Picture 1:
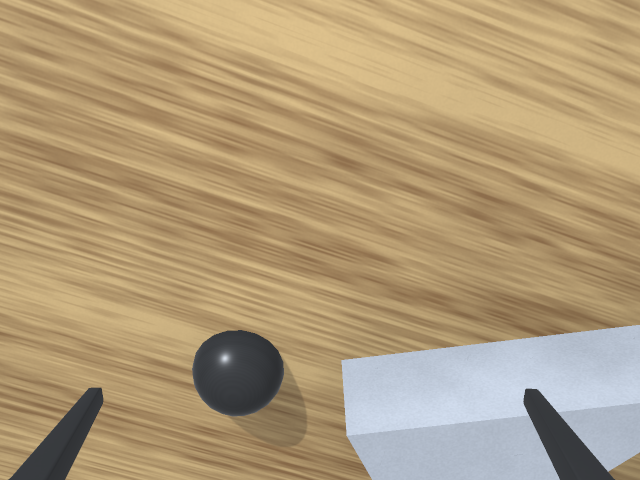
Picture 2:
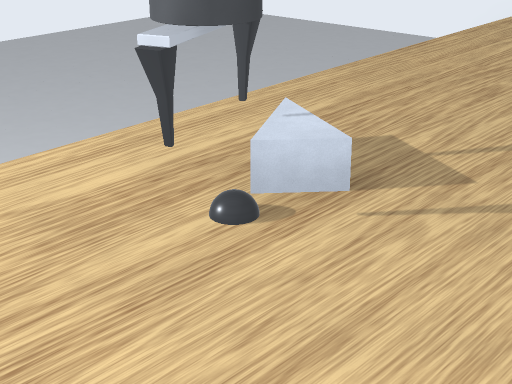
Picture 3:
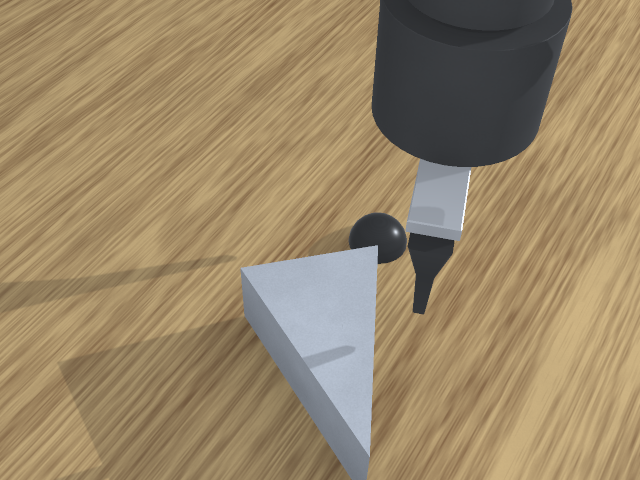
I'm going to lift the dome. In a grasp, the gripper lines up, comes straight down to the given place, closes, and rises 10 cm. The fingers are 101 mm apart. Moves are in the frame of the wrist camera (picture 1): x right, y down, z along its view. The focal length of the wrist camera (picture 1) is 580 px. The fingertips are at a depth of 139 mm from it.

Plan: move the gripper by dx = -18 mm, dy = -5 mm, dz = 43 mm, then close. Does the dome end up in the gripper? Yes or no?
No

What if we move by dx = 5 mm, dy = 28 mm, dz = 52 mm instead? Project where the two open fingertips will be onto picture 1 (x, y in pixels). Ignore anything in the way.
(176, 436) and (483, 437)

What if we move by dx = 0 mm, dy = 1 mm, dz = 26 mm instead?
(137, 373) and (492, 374)

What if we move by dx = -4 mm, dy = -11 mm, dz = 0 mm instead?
(84, 346) and (505, 348)

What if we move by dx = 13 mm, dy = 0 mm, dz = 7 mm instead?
(165, 386) and (566, 388)

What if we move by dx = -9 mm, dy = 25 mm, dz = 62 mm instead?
(143, 418) and (435, 418)
